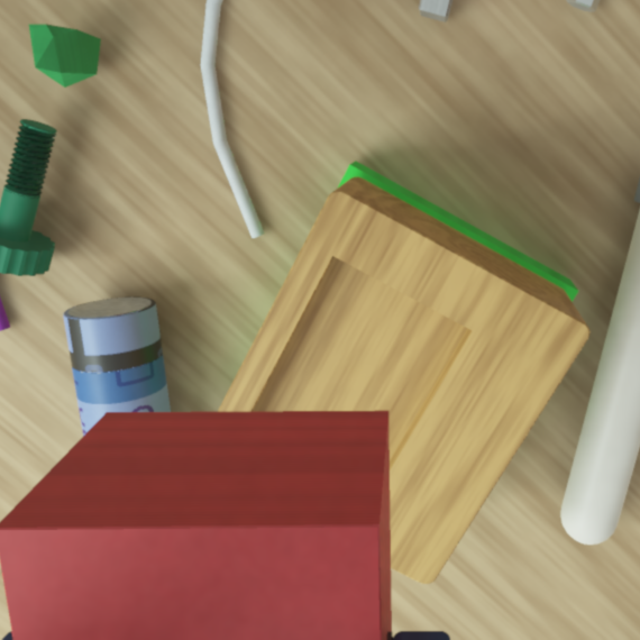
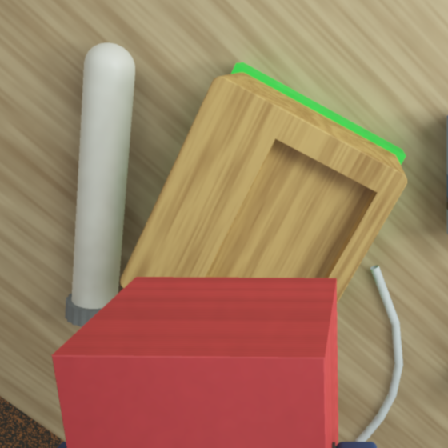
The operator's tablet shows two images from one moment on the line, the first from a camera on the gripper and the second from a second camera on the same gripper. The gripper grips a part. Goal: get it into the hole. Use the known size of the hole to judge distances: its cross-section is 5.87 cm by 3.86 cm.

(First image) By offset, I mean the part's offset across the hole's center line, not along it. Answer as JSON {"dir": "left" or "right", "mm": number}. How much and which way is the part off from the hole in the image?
{"dir": "left", "mm": 2.3}

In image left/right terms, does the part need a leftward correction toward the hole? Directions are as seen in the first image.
No

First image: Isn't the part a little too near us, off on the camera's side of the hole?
Yes

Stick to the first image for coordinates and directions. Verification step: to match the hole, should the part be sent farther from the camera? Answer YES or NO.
YES

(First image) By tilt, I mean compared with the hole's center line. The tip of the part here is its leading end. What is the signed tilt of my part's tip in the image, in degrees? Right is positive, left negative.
-2°

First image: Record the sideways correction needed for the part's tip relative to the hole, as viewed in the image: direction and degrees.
Right, 2°

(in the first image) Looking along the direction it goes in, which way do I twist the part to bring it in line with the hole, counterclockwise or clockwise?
Twist it 29° clockwise.
